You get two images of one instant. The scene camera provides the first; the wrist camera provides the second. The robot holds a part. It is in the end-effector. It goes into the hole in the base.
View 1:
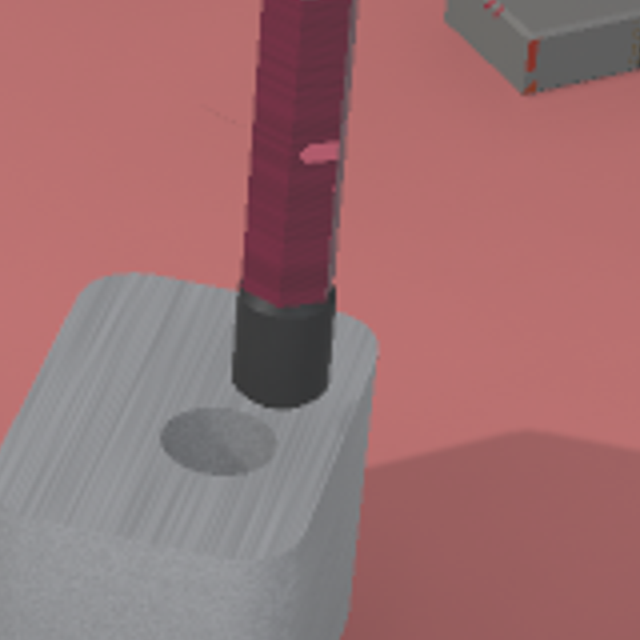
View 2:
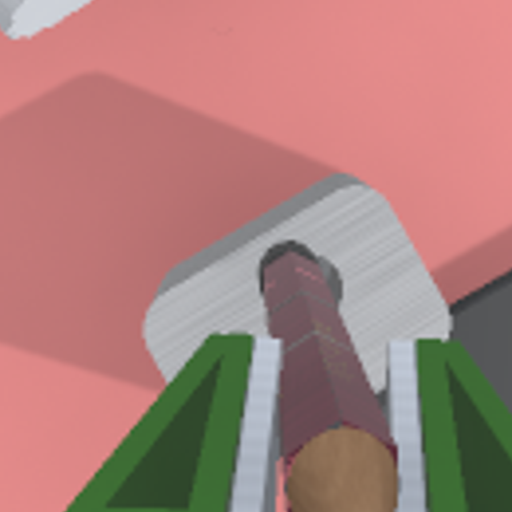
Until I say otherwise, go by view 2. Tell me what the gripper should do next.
Move the part 3 mm to the right and 4 mm toward the bottom of the picture. Then slide it straight in.
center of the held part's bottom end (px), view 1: (279, 388)
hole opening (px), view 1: (218, 441)
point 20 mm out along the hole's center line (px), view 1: (235, 254)
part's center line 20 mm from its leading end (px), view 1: (294, 196)
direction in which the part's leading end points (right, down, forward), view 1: [-0.02, 0.82, 0.57]
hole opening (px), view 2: (308, 290)
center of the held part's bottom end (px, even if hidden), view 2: (288, 270)
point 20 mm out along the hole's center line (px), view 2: (315, 313)
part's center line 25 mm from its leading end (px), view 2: (296, 302)
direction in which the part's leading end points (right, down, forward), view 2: [-0.12, 0.09, 0.99]
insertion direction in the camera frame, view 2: [-0.12, 0.10, 0.99]
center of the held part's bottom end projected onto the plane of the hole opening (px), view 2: (287, 264)
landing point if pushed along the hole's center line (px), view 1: (273, 447)
